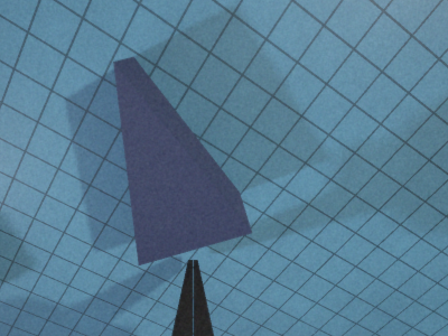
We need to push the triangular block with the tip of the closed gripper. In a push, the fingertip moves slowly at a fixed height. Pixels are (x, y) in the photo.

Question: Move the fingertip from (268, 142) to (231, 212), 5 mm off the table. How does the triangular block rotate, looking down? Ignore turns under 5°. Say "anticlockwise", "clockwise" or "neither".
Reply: clockwise
